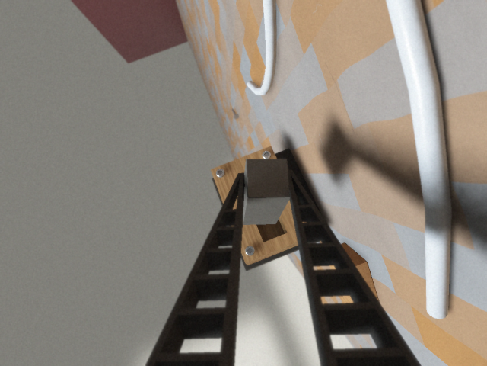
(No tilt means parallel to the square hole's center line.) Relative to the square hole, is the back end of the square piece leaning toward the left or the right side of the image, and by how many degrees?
Toward the right side, 7 degrees
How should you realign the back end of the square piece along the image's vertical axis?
Tilt it down
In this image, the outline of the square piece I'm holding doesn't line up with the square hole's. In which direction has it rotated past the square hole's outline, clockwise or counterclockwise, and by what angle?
Clockwise, 19°.
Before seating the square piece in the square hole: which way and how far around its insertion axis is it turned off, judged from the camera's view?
clockwise 19°
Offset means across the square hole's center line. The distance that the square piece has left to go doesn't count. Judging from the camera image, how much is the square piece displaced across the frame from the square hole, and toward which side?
5.6 mm toward the left
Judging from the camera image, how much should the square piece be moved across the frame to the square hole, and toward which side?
5.6 mm toward the right
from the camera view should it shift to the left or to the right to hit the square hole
to the right
